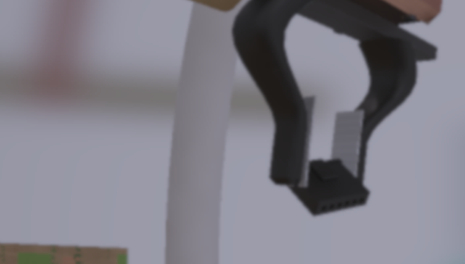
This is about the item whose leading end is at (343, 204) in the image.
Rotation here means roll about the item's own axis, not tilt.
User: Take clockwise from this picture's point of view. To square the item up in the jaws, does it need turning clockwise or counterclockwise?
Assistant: clockwise

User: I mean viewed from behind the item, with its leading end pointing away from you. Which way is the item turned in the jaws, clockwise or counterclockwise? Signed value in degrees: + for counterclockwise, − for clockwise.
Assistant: -17

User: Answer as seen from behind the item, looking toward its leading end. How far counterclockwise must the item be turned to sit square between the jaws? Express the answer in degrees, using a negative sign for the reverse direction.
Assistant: 17
